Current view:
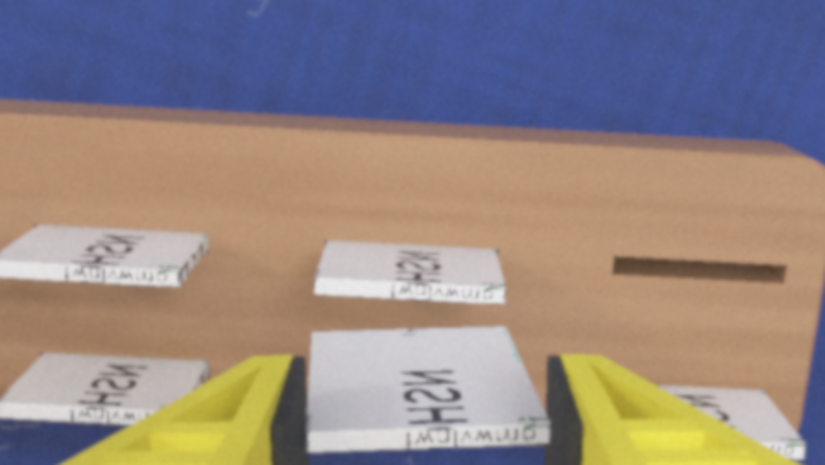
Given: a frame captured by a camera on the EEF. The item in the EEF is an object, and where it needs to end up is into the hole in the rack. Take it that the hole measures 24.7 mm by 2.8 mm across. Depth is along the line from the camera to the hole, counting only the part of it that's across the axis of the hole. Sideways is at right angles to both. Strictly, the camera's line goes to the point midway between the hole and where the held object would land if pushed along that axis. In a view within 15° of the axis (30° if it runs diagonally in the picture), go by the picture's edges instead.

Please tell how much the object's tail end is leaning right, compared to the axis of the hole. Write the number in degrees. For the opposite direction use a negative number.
4
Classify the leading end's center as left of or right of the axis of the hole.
left
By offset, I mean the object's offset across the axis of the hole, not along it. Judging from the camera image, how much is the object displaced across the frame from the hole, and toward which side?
39 mm toward the left
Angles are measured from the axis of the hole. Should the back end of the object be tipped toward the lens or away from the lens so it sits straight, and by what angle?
Toward the lens, 2°
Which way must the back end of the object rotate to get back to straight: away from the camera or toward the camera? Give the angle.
Toward the camera, 2°
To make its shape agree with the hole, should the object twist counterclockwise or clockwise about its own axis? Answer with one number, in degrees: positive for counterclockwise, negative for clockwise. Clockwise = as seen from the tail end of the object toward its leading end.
-4
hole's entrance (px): (699, 269)
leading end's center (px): (409, 337)
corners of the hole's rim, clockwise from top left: (613, 255), (787, 265), (784, 283), (611, 274)
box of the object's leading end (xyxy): [312, 326, 505, 347]
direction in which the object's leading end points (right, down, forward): [-0.07, -0.31, 0.95]
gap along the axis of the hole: 23 mm
